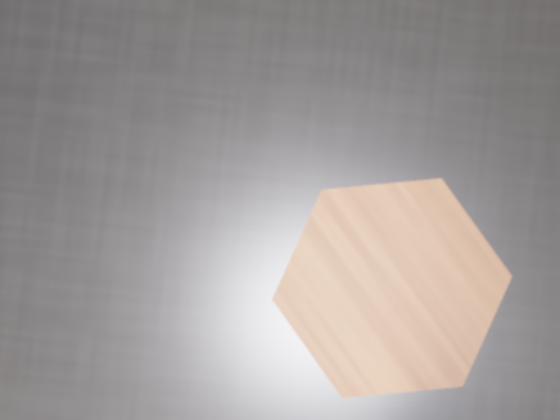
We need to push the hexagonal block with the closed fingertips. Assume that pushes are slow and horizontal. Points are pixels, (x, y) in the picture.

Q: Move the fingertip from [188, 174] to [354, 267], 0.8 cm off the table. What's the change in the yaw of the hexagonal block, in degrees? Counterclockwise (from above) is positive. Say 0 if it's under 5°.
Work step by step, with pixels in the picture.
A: In the picture, it goes mostly right.
The center of mass is at [389, 288].
The push's line passes through the center of mass.
Pushing right, through the center of mass, slides it with almost no turn.
Answer: 0
